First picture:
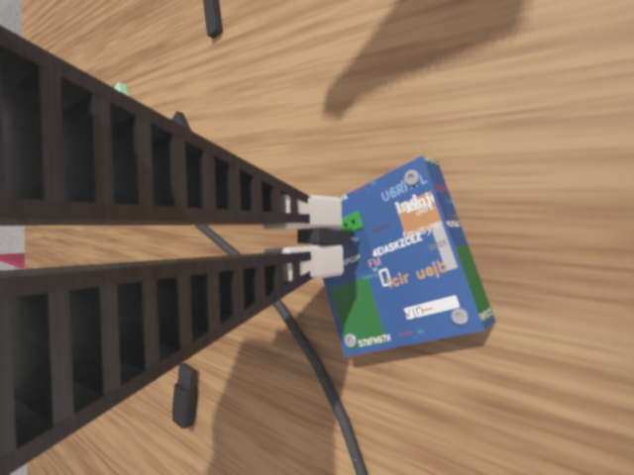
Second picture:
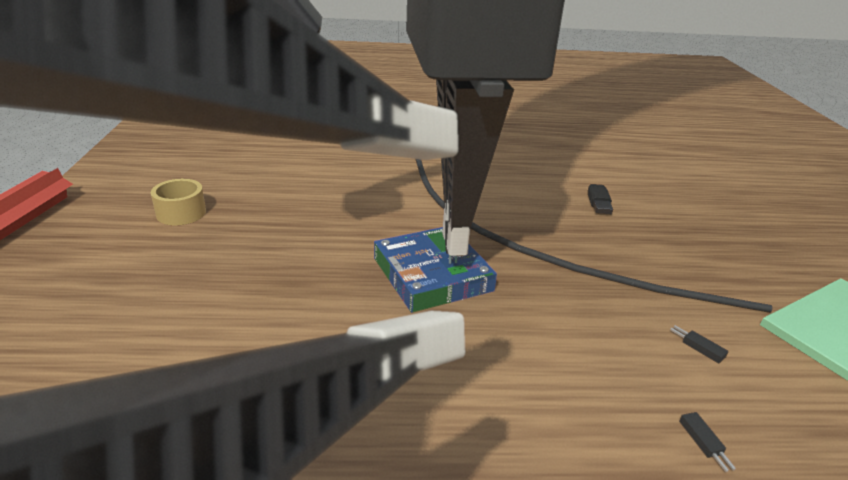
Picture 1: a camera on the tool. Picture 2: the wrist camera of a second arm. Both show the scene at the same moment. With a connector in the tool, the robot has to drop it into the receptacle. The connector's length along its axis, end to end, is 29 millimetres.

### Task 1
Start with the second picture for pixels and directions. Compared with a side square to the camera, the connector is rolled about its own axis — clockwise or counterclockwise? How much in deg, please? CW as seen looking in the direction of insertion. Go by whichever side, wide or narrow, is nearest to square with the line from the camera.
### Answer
Can't tell exactly from this view: probably between 9 degrees clockwise and 42 degrees counterclockwise. A closer look or another angle would help.
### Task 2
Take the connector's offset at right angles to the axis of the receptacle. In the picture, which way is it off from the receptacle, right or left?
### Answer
left
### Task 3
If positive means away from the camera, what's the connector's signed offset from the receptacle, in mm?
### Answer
+5.2 mm
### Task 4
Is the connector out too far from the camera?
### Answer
Yes
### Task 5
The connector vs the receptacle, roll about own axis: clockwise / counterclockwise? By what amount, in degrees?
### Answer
Clockwise, 18 degrees
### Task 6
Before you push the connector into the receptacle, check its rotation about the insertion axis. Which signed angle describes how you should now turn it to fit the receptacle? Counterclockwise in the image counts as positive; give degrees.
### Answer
+18°
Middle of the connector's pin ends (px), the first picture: (353, 239)
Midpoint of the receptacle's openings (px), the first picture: (348, 223)
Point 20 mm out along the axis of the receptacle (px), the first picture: (314, 223)
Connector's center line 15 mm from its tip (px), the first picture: (331, 237)
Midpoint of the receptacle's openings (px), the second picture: (457, 268)
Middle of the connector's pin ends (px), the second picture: (452, 262)
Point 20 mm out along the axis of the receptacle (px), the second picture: (460, 239)
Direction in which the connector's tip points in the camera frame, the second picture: [0.03, 0.80, 0.60]
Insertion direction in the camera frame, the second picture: [-0.05, 0.84, 0.54]
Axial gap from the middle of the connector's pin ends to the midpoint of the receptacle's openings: 0.4 mm
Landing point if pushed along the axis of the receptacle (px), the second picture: (452, 263)
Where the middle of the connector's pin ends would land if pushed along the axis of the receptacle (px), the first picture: (353, 239)
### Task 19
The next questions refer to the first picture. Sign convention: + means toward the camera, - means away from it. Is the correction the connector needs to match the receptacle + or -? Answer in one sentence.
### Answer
The correction is -.
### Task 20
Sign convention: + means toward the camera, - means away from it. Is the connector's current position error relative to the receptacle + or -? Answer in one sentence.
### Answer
The error is +.
